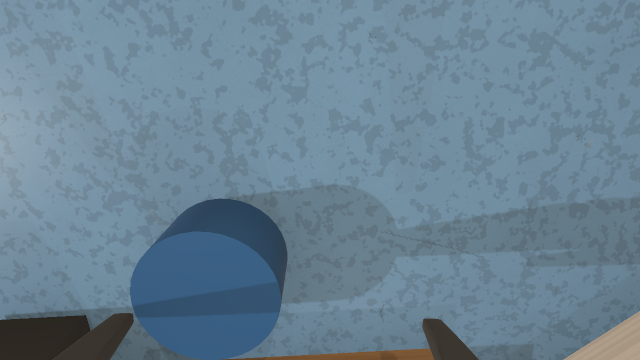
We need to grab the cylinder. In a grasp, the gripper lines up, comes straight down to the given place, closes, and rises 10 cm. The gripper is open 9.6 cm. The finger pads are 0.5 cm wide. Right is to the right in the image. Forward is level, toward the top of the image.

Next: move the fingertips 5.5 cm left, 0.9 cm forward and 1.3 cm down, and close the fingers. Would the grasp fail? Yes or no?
Yes

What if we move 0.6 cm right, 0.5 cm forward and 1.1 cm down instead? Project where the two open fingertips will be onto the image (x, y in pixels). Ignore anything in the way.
(162, 285) and (431, 290)

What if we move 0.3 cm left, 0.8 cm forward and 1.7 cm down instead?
(143, 269) and (402, 275)
